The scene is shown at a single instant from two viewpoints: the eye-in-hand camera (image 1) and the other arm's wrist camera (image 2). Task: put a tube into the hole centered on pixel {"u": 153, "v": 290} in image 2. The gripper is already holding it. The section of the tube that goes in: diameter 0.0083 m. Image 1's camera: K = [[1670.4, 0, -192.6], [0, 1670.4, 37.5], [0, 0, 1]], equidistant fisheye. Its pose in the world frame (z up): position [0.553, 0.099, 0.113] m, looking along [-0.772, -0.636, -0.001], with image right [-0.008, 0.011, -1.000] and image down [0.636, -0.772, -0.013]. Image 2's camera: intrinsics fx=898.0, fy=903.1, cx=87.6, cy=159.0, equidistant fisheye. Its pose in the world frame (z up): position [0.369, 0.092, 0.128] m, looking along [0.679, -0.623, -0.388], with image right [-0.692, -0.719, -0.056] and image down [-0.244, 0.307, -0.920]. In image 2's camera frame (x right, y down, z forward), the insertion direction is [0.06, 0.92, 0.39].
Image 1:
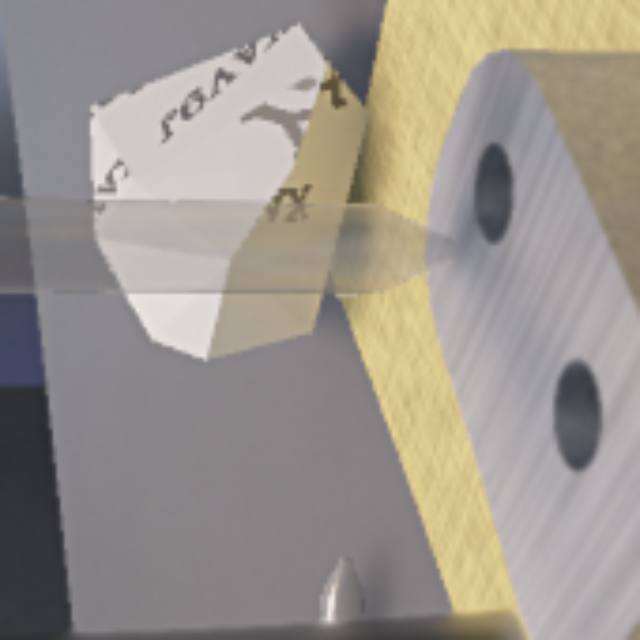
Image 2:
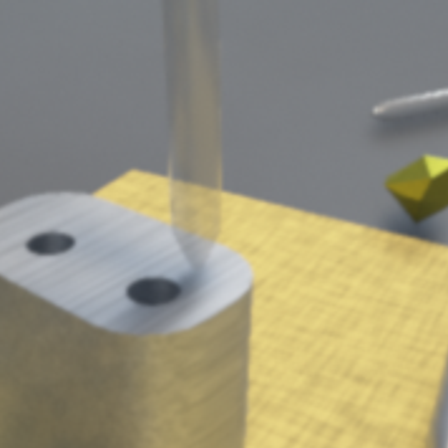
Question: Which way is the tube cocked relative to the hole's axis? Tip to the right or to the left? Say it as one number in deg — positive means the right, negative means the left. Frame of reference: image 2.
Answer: 1
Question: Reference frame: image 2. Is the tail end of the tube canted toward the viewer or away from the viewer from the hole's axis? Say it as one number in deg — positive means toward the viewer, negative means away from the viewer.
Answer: 1
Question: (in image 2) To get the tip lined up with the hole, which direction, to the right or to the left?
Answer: Left
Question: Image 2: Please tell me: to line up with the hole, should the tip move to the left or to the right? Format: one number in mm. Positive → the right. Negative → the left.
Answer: -7
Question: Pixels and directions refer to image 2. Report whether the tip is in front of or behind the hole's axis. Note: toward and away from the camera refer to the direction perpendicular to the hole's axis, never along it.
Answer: Behind
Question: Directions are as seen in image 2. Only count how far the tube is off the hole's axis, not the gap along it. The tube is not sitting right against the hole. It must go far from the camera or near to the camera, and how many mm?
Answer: Near to the camera, by 6 mm.
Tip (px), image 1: [450, 249]
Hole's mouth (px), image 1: [493, 193]
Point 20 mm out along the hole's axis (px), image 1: [281, 195]
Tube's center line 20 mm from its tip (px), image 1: [246, 248]
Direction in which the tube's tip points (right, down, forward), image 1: [1.00, 0.03, 0.01]
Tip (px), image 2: [196, 266]
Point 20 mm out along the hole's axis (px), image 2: [149, 177]
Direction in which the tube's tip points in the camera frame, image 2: [0.07, 0.91, 0.41]
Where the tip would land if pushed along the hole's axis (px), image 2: [196, 272]
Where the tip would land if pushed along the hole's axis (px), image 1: [461, 249]
